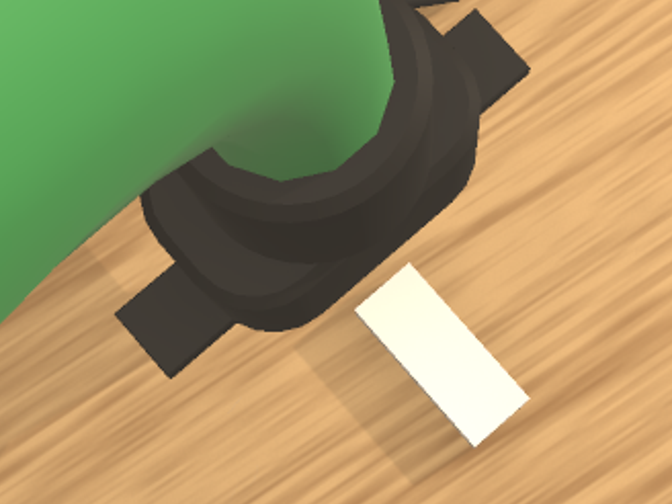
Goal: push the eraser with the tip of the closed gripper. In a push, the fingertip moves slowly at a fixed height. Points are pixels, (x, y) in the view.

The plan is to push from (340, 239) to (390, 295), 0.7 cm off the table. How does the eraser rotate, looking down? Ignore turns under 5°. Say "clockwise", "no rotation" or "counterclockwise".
no rotation
